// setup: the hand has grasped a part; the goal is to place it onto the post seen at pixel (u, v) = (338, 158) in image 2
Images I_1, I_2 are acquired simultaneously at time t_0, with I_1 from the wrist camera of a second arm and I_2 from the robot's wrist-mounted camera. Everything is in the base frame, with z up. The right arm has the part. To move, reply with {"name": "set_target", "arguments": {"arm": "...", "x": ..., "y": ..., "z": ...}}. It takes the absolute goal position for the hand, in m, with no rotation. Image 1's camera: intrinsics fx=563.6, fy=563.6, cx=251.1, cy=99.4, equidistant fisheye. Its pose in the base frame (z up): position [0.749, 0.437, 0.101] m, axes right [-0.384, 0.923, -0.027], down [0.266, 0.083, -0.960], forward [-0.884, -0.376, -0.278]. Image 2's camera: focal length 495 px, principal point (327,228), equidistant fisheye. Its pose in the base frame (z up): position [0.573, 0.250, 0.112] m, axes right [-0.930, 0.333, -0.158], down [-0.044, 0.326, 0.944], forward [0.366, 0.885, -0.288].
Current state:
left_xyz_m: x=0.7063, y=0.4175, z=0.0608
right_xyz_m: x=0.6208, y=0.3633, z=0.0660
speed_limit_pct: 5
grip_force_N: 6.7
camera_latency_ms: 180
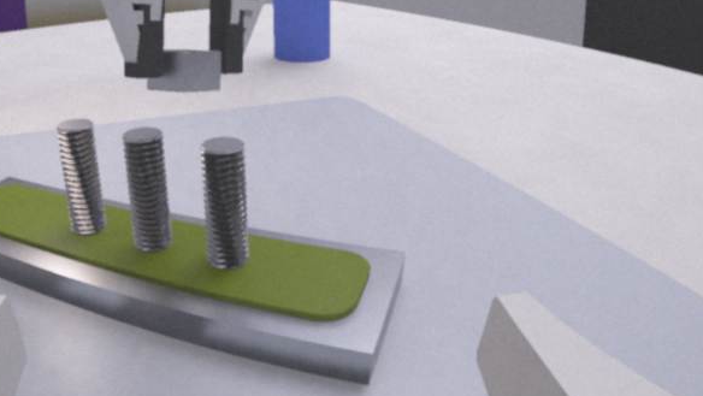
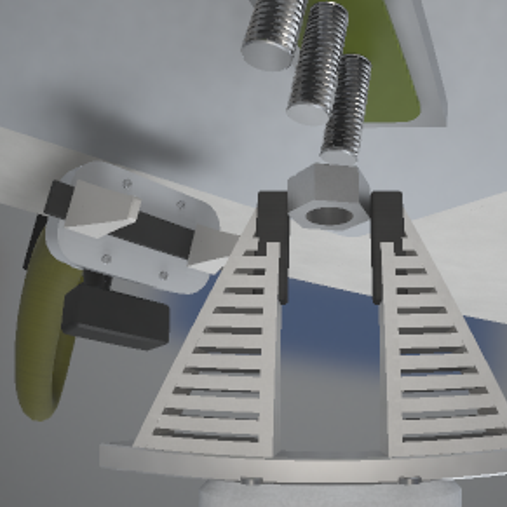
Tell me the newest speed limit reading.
5%
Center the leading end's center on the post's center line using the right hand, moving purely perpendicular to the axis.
{"name": "set_target", "arguments": {"arm": "right", "x": 0.6246, "y": 0.3762, "z": 0.0660}}
